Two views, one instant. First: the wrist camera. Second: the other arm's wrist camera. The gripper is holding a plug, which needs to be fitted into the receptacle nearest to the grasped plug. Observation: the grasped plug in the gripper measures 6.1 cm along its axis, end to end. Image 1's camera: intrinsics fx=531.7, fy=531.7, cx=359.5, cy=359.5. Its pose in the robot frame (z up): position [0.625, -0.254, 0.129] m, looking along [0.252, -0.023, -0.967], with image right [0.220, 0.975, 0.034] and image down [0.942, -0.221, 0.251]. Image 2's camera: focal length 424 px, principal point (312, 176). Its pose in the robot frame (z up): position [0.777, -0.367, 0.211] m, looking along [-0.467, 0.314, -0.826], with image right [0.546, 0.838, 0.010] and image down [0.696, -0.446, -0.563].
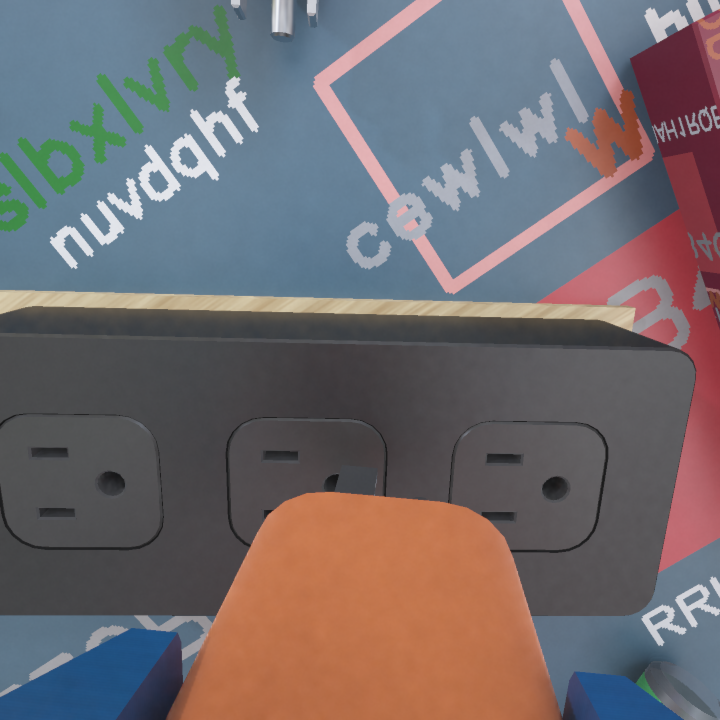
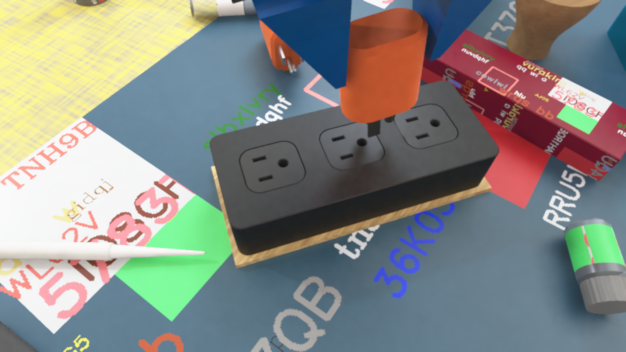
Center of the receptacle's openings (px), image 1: (306, 486)
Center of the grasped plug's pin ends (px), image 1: (386, 504)
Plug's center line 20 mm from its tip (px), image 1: (380, 576)
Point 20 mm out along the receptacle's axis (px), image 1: (299, 547)
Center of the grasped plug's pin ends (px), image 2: (378, 123)
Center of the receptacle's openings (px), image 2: (351, 144)
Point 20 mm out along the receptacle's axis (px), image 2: (355, 119)
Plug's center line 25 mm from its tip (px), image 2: (379, 89)
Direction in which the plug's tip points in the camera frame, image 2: [0.11, 0.52, 0.84]
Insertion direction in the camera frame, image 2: [-0.01, 0.56, 0.83]
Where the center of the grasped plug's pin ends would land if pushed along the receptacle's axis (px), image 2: (375, 135)
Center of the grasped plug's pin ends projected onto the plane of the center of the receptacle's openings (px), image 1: (382, 478)

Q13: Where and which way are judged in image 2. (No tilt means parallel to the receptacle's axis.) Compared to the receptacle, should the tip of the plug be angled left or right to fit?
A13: Left.

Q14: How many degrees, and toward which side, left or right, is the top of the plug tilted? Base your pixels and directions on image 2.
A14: 6 degrees, left

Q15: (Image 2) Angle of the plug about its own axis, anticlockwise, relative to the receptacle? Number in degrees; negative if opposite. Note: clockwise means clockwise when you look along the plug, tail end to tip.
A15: -1

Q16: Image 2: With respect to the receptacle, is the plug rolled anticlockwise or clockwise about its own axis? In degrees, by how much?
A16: 1° clockwise

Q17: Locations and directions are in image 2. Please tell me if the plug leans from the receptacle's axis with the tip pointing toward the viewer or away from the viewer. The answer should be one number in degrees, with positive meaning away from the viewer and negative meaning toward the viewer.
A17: 4

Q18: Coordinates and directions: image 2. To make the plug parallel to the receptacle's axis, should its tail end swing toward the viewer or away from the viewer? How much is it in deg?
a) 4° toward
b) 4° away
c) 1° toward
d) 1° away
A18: b

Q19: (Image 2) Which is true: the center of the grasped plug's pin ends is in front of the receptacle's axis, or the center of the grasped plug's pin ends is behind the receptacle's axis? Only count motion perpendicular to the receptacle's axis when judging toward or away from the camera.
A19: Behind

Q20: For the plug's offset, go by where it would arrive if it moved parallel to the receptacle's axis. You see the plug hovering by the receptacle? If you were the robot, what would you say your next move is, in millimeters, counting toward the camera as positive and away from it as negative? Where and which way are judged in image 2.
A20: +9 mm

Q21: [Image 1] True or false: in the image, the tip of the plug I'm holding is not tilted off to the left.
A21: True

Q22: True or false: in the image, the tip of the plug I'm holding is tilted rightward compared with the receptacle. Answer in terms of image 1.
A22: True
